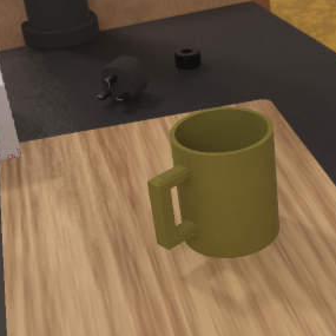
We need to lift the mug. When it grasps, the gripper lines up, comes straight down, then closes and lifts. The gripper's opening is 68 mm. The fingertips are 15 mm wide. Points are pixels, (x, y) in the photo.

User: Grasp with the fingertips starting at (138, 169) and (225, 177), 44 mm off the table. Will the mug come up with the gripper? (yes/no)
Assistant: yes
